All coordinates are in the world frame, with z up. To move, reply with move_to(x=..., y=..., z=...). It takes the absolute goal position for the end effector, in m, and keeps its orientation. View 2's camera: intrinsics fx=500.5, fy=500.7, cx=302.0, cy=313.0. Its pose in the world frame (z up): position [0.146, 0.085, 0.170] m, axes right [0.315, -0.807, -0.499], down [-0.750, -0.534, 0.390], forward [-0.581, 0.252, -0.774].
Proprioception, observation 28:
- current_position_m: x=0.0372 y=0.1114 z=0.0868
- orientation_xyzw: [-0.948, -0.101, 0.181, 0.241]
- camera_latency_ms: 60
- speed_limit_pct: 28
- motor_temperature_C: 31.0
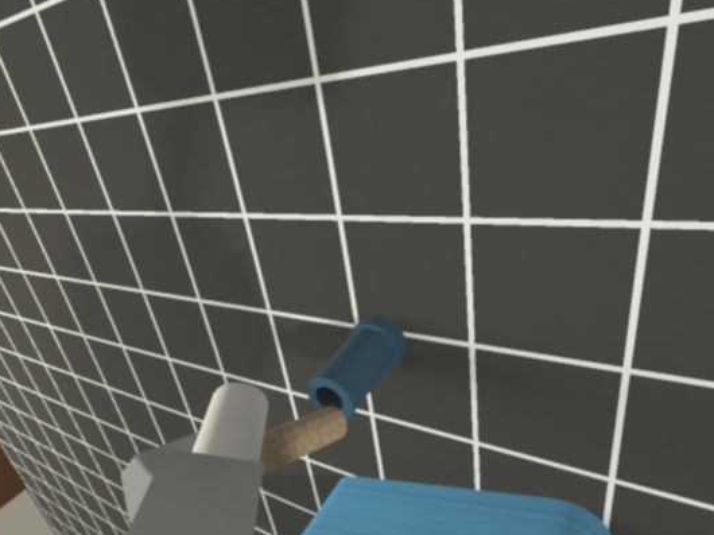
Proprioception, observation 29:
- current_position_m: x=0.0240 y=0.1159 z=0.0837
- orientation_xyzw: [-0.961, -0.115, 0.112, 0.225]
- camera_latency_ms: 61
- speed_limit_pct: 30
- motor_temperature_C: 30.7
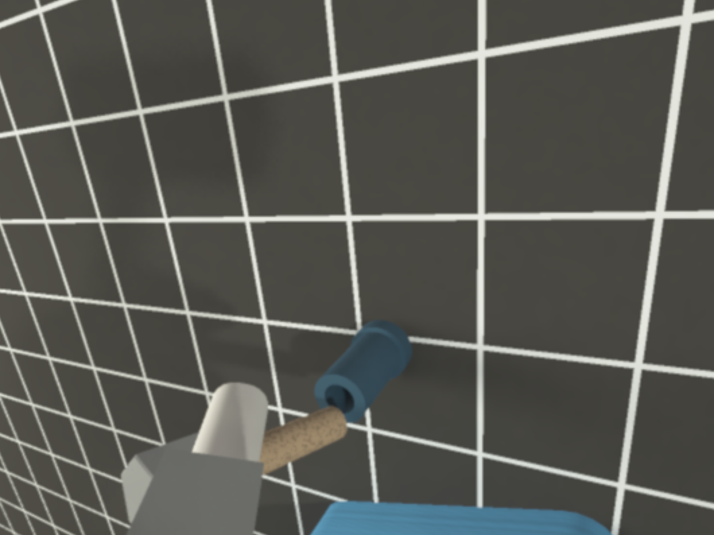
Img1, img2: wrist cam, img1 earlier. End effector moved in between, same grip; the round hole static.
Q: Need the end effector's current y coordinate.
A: 0.1159

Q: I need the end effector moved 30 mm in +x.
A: move_to(x=0.0540, y=0.1159, z=0.0837)

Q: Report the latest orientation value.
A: [-0.961, -0.115, 0.112, 0.225]

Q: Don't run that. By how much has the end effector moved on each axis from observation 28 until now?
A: x=-0.0132 y=0.0045 z=-0.0031
